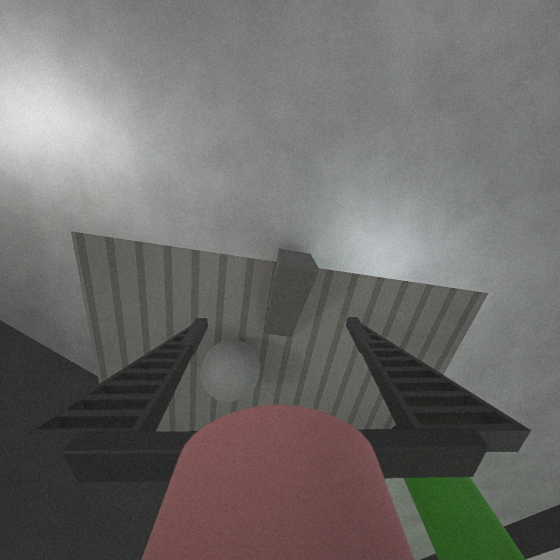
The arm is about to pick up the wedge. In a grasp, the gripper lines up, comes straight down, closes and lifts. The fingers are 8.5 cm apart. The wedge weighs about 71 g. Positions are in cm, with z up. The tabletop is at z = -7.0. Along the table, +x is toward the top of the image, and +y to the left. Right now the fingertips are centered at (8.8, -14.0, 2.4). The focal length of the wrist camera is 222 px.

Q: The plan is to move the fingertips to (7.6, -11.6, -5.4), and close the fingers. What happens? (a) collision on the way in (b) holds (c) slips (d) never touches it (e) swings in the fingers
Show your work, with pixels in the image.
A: Open fingertips: (207, 288) and (295, 288)
Their height above the table: 1.6 cm
Way in: a finger hits the wedge at (304, 294).
Answer: a
